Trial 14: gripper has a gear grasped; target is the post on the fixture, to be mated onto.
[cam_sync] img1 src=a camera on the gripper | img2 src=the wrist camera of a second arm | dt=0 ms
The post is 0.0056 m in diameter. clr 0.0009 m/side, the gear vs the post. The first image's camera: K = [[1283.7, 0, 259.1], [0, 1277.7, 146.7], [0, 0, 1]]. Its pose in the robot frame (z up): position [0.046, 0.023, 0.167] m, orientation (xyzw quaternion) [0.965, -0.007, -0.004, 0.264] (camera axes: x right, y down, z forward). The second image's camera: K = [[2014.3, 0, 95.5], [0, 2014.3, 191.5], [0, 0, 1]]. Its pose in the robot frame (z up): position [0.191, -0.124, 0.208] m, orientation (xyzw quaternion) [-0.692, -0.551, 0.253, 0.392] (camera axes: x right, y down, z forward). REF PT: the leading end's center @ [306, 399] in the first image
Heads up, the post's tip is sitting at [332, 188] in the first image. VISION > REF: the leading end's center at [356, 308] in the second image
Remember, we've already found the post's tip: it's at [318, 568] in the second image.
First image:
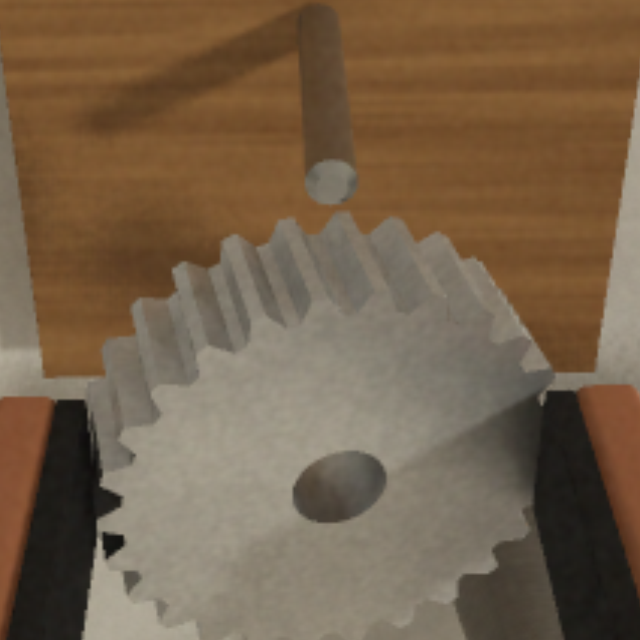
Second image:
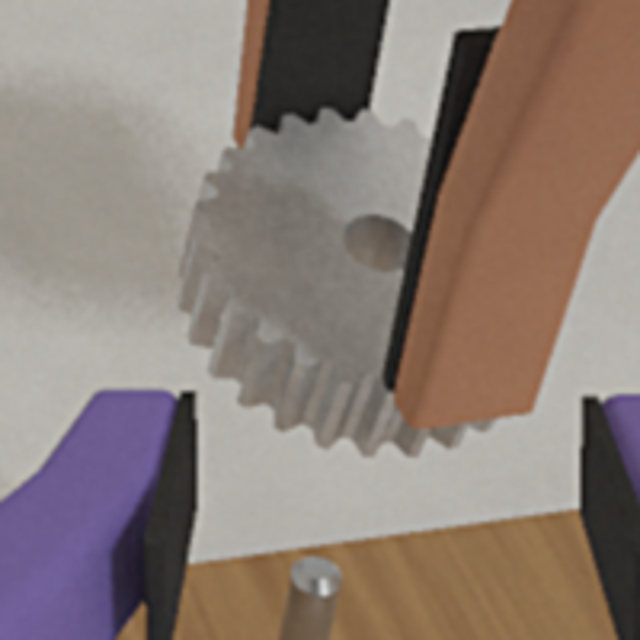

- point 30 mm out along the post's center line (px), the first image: [347, 381]
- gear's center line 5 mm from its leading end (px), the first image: [322, 441]
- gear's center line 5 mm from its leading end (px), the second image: [367, 276]
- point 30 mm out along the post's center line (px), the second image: [362, 350]
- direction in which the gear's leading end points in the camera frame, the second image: [-0.14, 0.68, 0.72]
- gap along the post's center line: 32.5 mm
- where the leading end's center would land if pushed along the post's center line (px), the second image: [309, 545]
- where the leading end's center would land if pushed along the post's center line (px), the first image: [298, 186]

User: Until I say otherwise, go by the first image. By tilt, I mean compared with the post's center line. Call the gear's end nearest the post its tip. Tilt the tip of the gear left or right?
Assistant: Right

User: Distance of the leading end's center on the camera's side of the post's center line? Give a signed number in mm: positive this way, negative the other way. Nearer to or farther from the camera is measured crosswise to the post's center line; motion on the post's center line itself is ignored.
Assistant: 0.5

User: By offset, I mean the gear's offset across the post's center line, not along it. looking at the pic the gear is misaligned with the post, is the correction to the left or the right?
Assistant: to the right

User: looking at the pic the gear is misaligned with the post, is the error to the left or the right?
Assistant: to the left

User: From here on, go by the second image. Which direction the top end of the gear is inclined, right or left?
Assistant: It is inclined to the right.
